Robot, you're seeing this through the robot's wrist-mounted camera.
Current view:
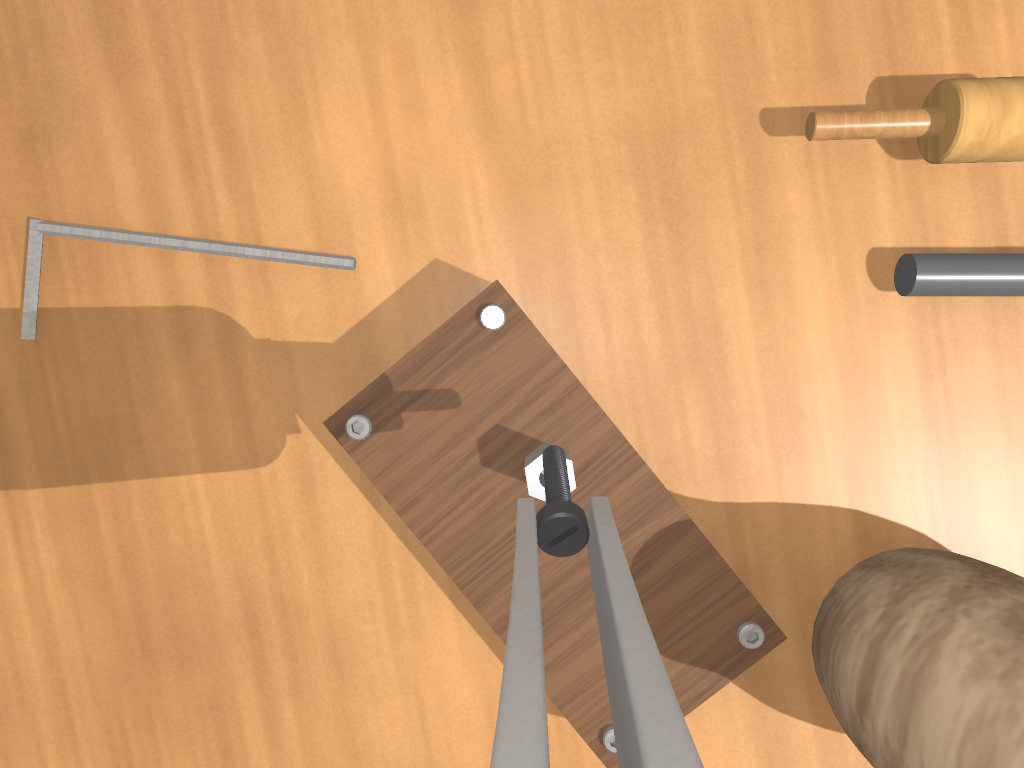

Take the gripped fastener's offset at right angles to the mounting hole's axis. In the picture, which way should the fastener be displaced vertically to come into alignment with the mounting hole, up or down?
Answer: Down
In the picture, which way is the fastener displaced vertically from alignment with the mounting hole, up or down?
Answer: Up
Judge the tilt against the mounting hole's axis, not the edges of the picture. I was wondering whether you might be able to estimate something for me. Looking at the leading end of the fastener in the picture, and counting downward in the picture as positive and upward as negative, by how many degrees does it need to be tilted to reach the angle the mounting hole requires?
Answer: +21°
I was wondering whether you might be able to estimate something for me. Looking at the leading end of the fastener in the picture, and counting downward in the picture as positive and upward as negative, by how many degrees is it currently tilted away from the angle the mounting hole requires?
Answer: -21°
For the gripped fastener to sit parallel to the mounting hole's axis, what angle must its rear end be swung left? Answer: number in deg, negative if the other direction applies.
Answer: 1
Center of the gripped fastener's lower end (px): (553, 454)
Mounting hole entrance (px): (550, 478)
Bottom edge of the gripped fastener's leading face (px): (553, 464)
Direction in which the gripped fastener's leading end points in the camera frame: [0.00, -0.40, 0.91]
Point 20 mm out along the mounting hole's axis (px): (554, 502)
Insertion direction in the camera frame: [0.02, -0.05, 1.00]
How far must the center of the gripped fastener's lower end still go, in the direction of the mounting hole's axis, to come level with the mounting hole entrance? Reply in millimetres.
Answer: Hard to tell from nearly end-on: probably 7 to 21 mm. A look from the side would help.
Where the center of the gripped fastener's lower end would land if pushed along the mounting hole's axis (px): (551, 445)
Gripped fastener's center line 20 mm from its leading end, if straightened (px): (558, 476)
